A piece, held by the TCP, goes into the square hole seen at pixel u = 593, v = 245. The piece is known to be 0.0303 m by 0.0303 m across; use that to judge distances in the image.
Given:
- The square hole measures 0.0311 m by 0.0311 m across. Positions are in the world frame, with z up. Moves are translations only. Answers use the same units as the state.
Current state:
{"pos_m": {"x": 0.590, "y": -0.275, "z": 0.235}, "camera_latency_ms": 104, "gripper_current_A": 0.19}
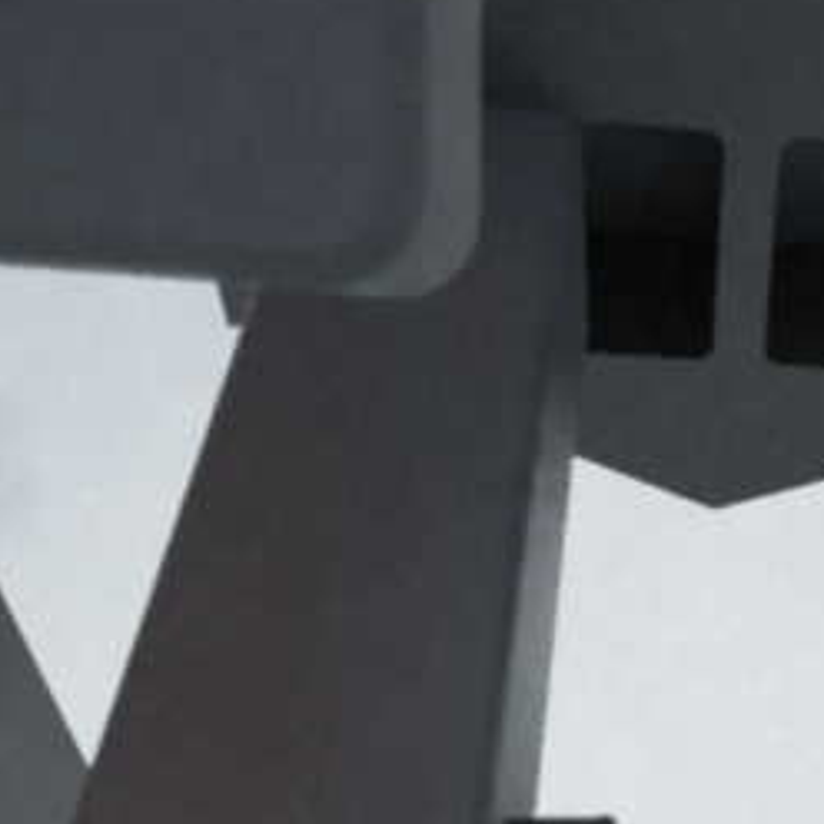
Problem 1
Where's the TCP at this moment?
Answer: {"x": 0.590, "y": -0.275, "z": 0.235}

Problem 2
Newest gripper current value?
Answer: 0.19 A
